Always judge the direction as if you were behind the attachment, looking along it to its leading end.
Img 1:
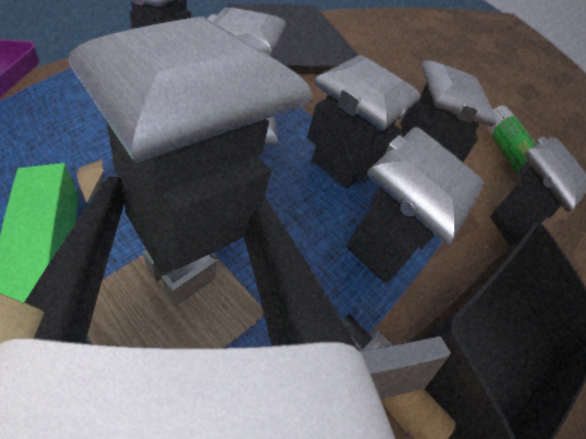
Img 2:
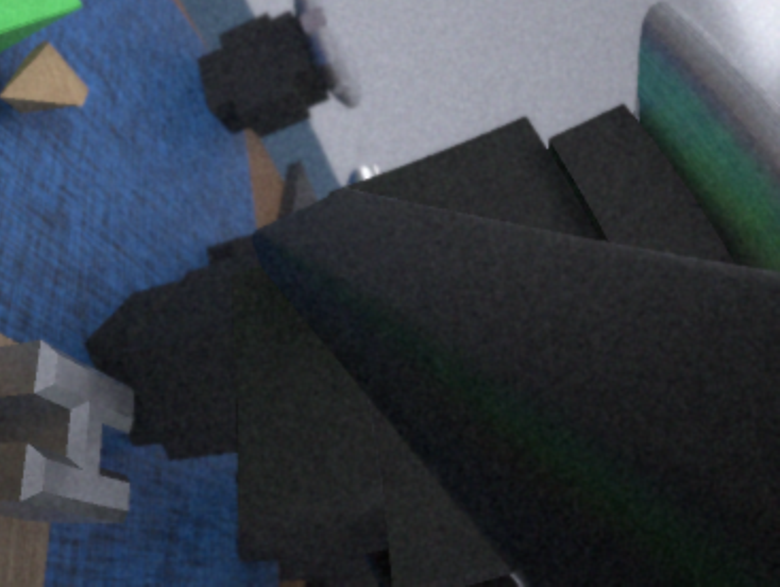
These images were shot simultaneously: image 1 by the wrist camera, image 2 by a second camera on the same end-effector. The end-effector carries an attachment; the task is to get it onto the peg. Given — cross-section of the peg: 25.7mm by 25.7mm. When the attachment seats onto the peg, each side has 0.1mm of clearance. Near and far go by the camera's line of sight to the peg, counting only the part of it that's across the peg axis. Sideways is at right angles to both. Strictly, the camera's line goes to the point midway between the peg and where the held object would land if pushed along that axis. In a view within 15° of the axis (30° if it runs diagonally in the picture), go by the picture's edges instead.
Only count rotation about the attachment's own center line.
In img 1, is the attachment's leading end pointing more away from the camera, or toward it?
away
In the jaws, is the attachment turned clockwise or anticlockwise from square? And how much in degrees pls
29° anticlockwise
